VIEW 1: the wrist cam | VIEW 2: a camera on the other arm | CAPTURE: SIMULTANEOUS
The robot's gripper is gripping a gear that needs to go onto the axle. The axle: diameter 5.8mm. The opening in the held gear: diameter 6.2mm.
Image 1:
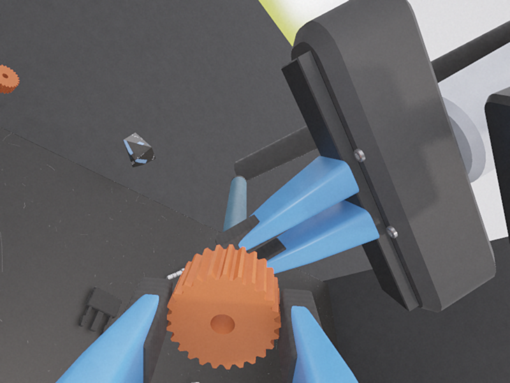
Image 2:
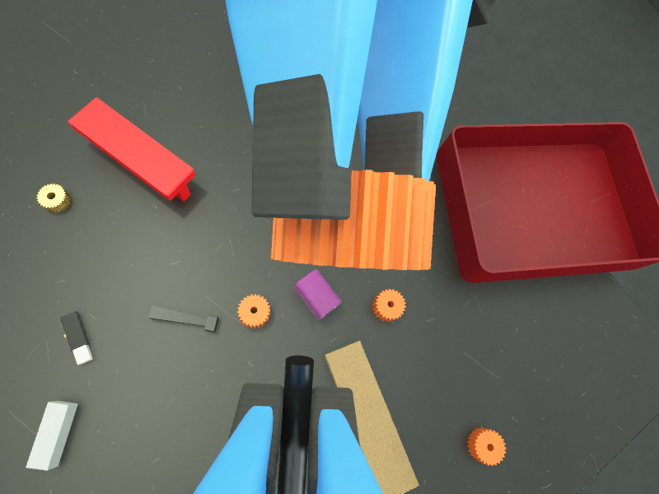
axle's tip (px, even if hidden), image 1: [230, 278]
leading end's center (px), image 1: [229, 288]
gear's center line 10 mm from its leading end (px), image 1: [225, 311]
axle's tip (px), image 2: [299, 360]
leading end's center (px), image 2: [350, 262]
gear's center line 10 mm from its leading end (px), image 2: [353, 209]
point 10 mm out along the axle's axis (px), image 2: [303, 311]
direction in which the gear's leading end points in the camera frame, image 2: [-0.06, 1.00, 0.01]
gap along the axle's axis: 21.0 mm
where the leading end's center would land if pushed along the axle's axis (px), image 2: [341, 371]
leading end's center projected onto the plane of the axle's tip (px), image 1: [232, 255]
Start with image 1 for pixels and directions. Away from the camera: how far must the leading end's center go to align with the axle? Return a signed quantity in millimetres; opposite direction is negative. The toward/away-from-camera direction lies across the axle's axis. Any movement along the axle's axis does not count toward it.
9.5
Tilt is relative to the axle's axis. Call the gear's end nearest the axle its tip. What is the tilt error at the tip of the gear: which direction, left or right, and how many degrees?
Right, 3°
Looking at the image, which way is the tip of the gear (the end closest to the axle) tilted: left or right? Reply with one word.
right
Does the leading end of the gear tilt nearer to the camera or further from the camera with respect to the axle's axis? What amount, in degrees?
2° nearer
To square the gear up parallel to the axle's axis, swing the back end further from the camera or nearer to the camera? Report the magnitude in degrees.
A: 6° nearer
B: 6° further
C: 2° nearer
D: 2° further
C
